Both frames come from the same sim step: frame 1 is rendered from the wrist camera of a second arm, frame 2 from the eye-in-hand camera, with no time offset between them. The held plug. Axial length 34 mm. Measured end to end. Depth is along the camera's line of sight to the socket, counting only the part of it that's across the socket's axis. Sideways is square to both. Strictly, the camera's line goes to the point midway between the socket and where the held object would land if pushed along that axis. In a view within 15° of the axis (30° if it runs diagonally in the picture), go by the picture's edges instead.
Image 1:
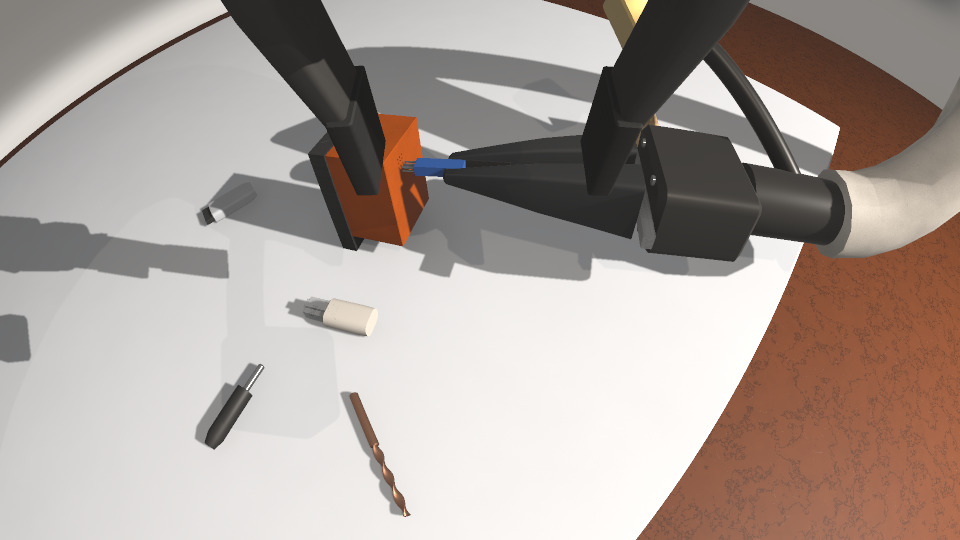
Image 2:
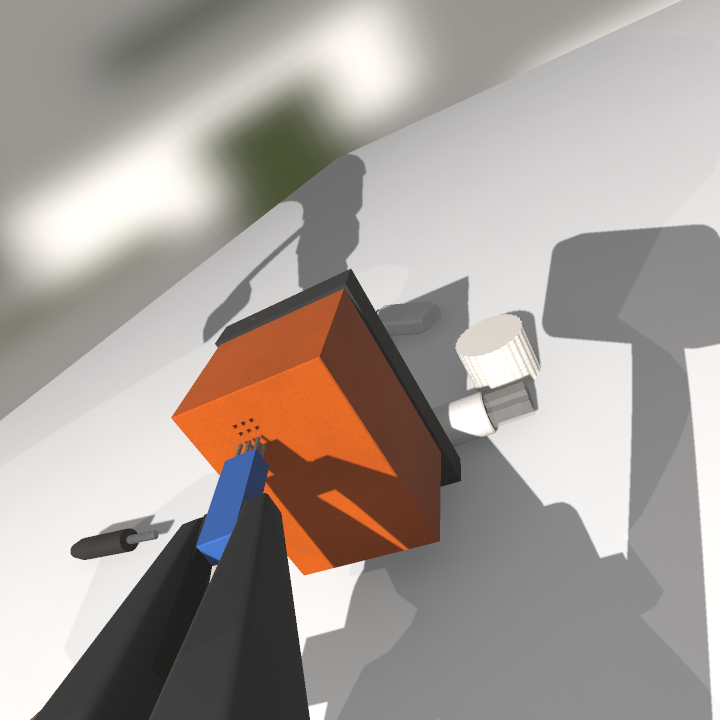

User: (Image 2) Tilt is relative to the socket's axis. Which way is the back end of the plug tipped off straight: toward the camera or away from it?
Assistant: The back end is tipped toward the camera.

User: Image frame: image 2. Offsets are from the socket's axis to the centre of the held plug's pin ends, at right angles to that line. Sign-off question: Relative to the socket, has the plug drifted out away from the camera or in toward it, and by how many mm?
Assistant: Out away from the camera, 3 mm

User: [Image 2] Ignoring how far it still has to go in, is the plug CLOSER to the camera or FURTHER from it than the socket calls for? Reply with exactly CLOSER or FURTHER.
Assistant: FURTHER

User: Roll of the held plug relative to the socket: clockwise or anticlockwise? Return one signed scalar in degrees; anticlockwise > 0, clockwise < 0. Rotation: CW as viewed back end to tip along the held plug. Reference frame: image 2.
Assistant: -3
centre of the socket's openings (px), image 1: (399, 159)
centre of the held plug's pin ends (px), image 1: (403, 166)
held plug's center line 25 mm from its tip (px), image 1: (447, 168)
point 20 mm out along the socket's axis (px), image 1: (433, 163)
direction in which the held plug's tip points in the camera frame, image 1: [-0.99, -0.09, 0.12]
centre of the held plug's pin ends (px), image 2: (252, 445)
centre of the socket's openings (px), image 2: (246, 427)
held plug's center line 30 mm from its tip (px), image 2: (227, 534)
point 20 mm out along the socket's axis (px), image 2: (219, 485)
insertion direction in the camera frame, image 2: [0.13, -0.53, 0.84]
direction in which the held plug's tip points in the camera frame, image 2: [0.00, -0.47, 0.88]
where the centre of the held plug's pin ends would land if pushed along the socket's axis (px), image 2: (254, 440)
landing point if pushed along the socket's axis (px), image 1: (400, 165)

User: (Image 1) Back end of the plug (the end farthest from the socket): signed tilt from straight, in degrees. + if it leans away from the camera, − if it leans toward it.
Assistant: 6°
